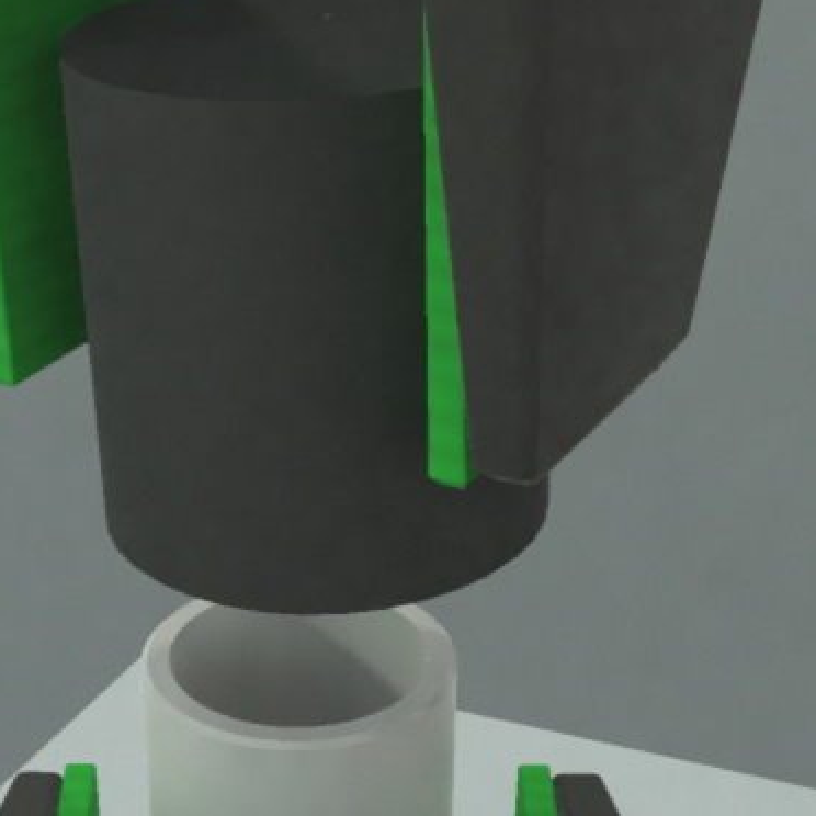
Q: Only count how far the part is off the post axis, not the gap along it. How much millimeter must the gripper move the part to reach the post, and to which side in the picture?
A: 1.5 mm to the left

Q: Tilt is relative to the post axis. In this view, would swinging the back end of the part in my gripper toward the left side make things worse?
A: Yes

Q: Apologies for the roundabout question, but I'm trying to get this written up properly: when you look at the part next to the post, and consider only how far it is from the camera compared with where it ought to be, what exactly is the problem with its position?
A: It's too close to the camera

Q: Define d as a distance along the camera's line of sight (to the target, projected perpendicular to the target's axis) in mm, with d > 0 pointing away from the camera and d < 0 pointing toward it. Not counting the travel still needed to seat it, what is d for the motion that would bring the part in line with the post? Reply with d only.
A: 1.1
